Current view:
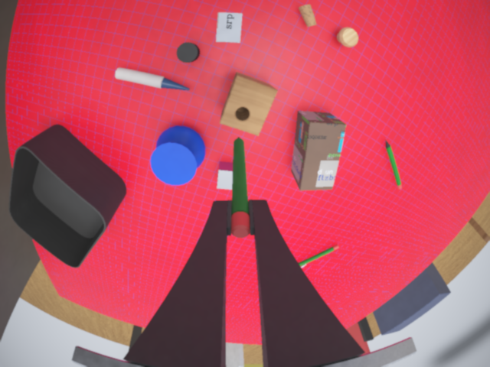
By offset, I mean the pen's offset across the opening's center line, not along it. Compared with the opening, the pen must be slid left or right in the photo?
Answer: Right

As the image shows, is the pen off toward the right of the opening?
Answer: No

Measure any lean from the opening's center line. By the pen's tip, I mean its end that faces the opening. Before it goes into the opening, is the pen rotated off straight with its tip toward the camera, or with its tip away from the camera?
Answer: It's rotated with its tip toward the camera.

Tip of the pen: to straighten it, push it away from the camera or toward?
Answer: Away

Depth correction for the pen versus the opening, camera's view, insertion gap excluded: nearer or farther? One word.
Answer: nearer

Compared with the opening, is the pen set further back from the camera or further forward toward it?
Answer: Further back

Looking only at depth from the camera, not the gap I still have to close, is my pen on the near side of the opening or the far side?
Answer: It's on the far side.
